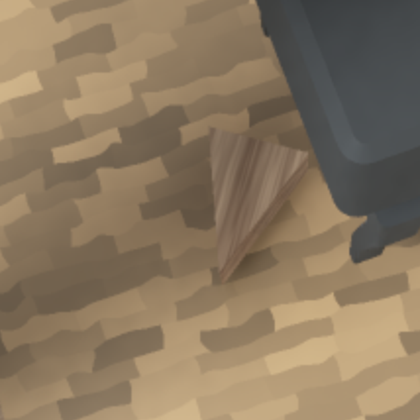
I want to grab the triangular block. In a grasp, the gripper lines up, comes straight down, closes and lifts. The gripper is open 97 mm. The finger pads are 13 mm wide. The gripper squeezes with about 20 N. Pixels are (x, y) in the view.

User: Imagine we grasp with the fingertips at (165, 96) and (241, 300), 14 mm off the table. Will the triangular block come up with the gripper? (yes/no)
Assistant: yes
